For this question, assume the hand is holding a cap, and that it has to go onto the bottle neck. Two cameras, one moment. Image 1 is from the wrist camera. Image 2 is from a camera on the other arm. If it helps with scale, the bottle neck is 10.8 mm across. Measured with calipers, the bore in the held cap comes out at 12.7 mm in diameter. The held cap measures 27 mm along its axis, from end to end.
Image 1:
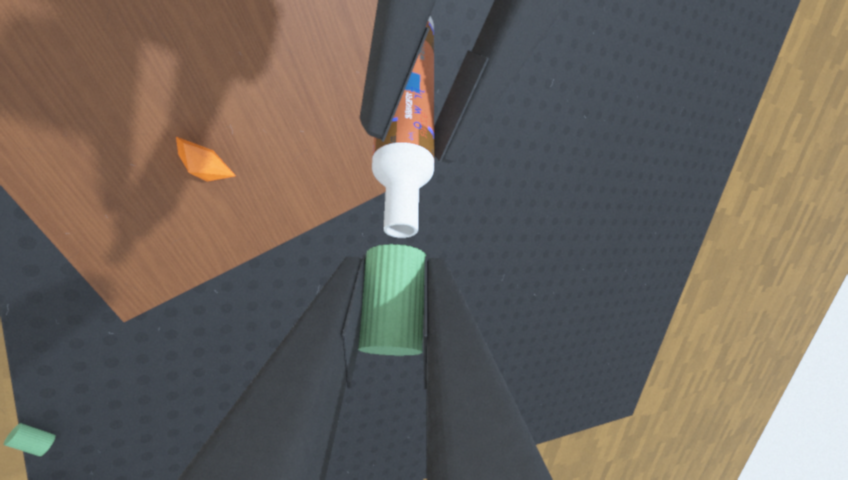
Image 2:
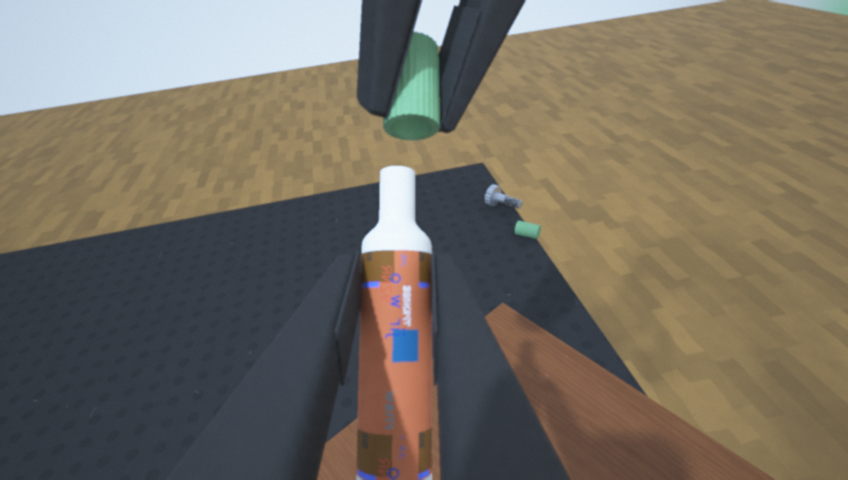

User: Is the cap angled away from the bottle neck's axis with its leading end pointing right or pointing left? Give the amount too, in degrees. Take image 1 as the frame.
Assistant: right, 1°
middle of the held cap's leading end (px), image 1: [396, 255]
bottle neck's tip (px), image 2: [397, 171]
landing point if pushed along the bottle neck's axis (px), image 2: [411, 164]
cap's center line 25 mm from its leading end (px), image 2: [411, 56]
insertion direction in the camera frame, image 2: [0.00, 0.98, -0.18]

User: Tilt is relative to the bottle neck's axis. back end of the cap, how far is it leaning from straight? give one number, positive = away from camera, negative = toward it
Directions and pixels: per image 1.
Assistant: +3°

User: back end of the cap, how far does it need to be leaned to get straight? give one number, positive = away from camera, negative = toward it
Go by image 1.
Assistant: -3°
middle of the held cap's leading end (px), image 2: [411, 128]

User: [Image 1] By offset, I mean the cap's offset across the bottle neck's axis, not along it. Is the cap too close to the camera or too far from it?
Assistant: Too close

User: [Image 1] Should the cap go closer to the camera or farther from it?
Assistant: Farther
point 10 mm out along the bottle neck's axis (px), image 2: [398, 141]
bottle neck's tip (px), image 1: [400, 230]
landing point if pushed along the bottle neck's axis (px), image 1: [397, 219]
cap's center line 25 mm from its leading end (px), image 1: [391, 342]
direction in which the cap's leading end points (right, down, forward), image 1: [0.04, -0.93, 0.37]
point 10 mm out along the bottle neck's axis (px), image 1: [399, 259]
